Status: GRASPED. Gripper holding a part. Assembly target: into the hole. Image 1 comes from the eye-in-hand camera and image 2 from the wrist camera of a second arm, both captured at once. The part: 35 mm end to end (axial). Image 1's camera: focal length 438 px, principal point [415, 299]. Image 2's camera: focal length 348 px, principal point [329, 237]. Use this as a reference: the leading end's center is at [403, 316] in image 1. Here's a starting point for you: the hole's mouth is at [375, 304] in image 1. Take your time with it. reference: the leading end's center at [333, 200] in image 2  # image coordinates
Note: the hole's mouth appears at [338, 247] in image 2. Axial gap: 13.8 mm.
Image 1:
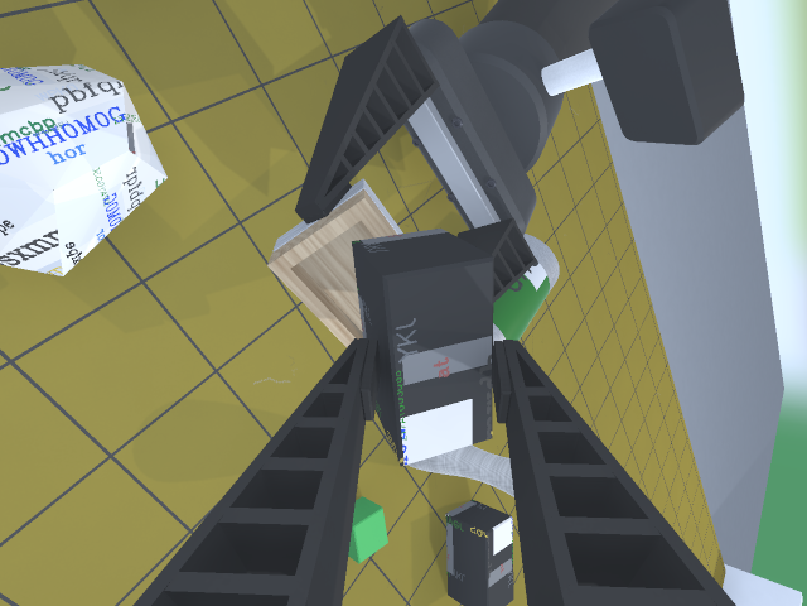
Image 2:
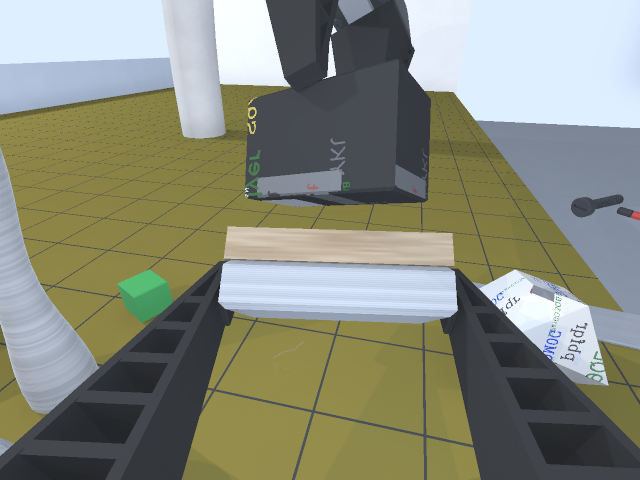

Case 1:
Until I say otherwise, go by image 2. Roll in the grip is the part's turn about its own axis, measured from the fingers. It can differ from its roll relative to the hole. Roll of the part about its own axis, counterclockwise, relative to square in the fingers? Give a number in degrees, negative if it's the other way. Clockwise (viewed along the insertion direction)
2.9

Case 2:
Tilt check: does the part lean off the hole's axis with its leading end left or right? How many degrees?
Left, 0.1°

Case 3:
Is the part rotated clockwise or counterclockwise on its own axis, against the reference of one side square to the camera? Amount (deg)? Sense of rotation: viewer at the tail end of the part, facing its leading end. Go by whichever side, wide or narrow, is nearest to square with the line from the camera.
Clockwise, 32.5°

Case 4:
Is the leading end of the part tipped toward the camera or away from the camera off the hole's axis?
Away

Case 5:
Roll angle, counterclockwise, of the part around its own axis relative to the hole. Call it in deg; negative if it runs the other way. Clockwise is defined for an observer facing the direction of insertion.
-31.3

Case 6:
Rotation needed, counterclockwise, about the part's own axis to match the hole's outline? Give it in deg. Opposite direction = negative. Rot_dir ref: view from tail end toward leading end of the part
31.3

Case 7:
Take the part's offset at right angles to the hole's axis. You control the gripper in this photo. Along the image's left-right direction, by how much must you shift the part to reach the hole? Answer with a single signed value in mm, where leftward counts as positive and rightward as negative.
-2 mm

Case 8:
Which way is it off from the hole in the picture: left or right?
Left

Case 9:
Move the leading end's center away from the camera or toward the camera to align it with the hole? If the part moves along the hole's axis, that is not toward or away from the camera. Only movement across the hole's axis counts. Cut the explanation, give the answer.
Away

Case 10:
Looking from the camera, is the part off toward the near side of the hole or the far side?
Near side
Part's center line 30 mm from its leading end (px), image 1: [438, 360]
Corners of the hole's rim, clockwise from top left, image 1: [290, 268], [361, 220], [449, 335], [387, 372]
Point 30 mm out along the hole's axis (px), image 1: [379, 356]
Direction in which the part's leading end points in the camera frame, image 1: [-0.33, -0.35, 0.88]
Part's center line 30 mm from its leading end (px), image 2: [336, 112]
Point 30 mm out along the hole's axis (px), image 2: [340, 169]
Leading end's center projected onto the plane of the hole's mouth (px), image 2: [332, 239]
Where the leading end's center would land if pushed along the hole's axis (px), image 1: [399, 295]

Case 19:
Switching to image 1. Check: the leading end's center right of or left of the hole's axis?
Right
